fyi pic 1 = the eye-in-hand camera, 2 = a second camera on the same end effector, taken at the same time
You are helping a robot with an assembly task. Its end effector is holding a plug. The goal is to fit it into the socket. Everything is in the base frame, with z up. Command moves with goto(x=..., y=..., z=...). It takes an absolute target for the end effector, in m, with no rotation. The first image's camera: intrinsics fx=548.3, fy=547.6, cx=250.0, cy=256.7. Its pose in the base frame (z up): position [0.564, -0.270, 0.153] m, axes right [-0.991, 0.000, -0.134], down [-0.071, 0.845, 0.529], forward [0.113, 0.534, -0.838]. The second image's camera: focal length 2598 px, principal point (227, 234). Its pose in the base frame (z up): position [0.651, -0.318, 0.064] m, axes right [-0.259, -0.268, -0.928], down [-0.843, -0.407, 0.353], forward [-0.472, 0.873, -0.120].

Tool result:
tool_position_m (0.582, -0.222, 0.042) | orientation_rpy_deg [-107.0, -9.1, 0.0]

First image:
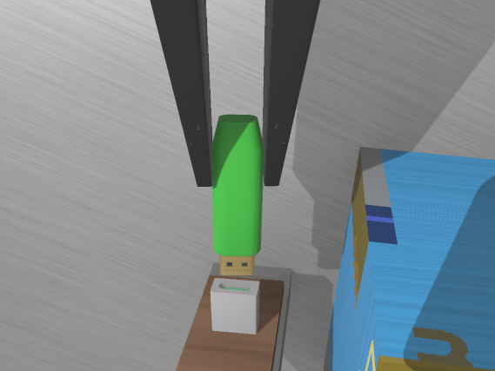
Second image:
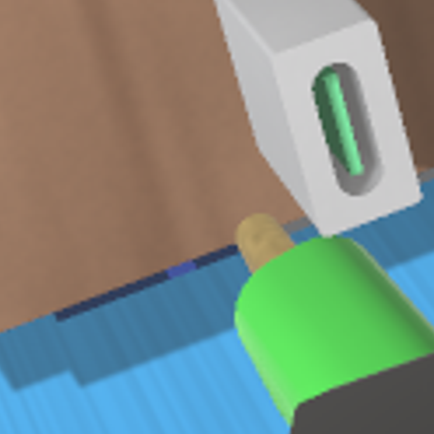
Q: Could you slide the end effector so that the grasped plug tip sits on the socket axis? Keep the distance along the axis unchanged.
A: goto(x=0.584, y=-0.222, z=0.034)

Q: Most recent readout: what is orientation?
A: [-107.0, -9.1, 0.0]
